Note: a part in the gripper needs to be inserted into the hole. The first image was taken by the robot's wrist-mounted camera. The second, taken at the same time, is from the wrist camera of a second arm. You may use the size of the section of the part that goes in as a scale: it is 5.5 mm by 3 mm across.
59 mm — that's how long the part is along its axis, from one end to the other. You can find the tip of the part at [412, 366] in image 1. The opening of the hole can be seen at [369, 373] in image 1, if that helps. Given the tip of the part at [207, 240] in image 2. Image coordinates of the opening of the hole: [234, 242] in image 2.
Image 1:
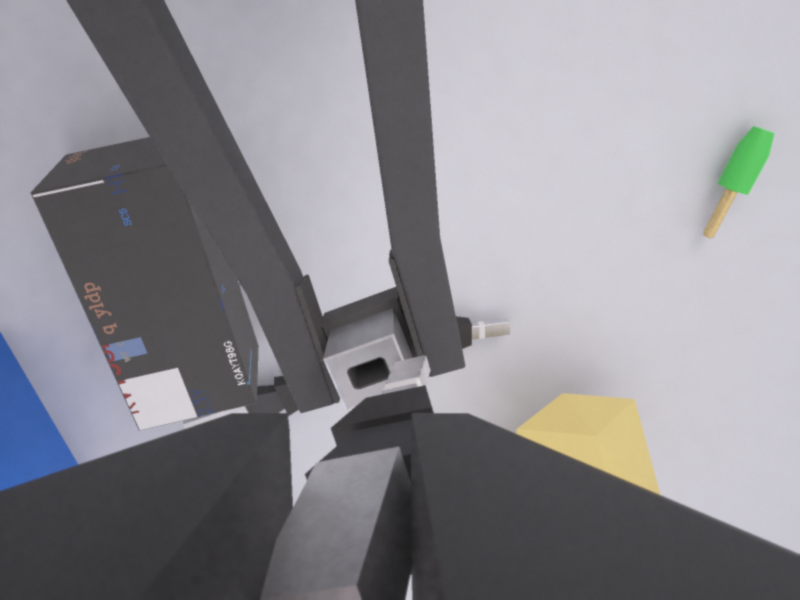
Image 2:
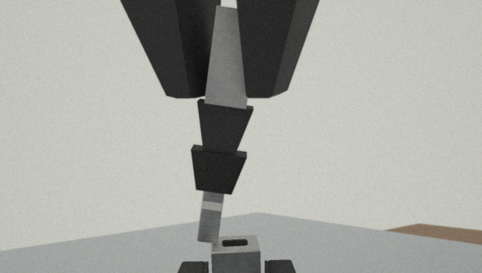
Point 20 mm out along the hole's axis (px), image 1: [364, 428]
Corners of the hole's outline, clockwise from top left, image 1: [347, 370], [382, 357], [390, 376], [355, 389]
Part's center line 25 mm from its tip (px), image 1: [386, 440]
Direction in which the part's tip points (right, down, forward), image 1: [0.17, -0.30, 0.94]
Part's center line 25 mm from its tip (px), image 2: [219, 148]
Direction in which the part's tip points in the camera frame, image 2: [-0.14, 0.97, 0.19]
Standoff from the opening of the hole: 1 mm
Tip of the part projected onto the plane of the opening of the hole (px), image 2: [207, 242]
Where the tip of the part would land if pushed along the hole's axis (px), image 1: [412, 364]
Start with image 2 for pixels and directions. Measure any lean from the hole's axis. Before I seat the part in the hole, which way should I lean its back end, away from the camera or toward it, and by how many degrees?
Away from the camera, by 2 degrees.
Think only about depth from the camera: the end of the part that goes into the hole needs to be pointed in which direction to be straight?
Toward the camera
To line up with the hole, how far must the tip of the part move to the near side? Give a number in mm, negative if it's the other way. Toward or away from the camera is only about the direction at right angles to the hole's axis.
1
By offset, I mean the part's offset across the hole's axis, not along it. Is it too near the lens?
No
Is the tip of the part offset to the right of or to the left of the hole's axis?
Left
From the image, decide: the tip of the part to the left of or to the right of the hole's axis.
Left
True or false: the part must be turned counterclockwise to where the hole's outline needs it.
True
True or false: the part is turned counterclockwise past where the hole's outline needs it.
False
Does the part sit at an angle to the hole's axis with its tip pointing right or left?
Left
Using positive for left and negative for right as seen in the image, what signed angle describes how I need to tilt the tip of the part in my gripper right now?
-10°
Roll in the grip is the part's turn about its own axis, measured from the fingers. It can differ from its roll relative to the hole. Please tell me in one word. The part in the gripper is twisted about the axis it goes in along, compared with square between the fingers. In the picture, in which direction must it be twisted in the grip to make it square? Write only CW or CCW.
CW
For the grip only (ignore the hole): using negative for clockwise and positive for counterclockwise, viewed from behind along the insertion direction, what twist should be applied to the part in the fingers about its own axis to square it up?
-17°
